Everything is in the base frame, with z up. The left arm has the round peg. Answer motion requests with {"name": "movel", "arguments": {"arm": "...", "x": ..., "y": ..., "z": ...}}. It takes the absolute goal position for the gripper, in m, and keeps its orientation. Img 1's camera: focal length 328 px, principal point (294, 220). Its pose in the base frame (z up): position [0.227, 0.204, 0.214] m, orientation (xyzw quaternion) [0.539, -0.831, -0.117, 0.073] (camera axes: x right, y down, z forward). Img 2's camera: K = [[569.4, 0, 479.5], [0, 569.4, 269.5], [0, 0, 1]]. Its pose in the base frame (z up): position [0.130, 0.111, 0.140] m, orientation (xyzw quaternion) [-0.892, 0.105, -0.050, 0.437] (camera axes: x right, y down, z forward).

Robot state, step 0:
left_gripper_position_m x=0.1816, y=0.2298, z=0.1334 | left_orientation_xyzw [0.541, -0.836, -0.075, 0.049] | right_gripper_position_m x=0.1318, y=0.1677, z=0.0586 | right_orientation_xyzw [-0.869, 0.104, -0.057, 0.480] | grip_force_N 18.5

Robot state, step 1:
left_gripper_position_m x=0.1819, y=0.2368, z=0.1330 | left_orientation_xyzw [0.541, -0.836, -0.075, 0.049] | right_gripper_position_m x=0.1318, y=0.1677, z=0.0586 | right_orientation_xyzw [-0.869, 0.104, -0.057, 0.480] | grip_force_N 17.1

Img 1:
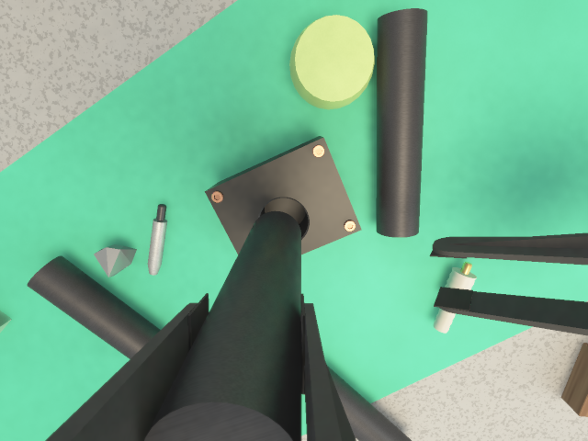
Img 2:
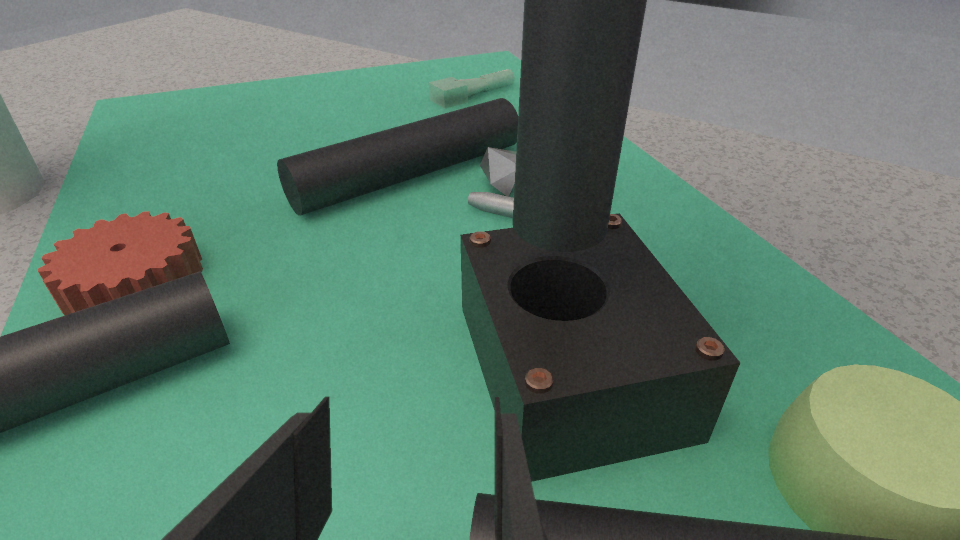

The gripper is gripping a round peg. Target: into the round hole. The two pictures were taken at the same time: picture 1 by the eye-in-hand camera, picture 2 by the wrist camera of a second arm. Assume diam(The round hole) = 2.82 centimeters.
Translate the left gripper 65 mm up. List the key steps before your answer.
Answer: Now at x=0.1819, y=0.2368, z=0.1330
Move by x=0.0000, y=0.0000, z=0.0650
x: 0.1819 + 0.0000 = 0.1819
y: 0.2368 + 0.0000 = 0.2368
z: 0.1330 + 0.0650 = 0.1980
Answer: {"name": "movel", "arguments": {"arm": "left", "x": 0.1819, "y": 0.2368, "z": 0.1980}}
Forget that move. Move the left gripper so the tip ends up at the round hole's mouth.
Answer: {"name": "movel", "arguments": {"arm": "left", "x": 0.1820, "y": 0.2333, "z": 0.1137}}
